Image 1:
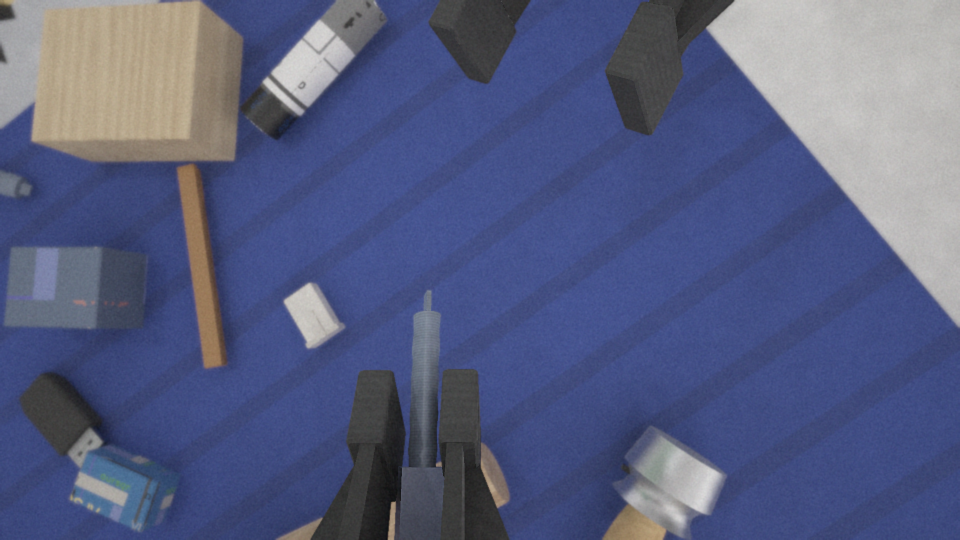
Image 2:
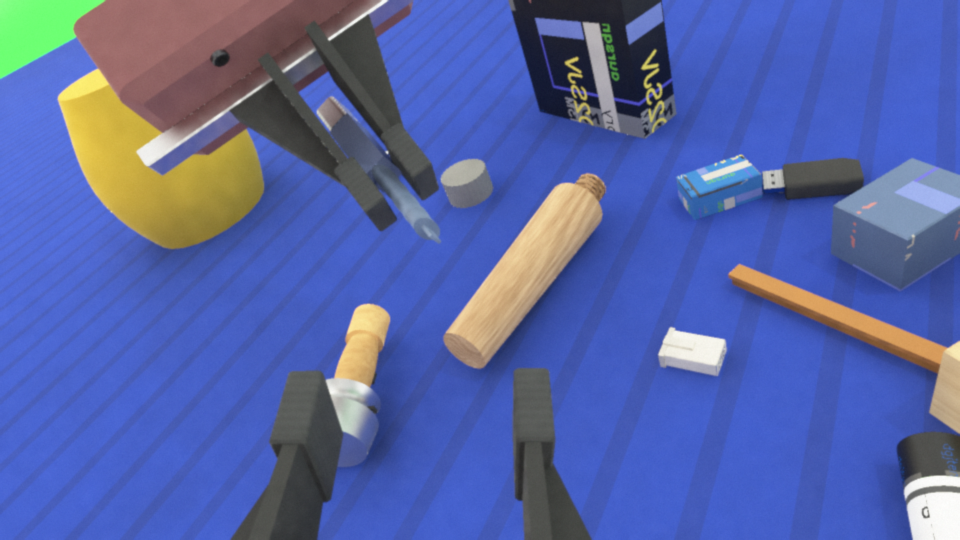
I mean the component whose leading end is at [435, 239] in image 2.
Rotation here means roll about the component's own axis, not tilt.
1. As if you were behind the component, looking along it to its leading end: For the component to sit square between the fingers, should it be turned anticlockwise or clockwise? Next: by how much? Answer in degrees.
14 deg anticlockwise

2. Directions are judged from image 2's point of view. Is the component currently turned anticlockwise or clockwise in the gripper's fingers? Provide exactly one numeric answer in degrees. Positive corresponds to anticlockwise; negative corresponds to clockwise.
14

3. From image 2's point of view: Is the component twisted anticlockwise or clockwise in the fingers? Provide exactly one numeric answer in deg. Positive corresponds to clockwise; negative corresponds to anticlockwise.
-14
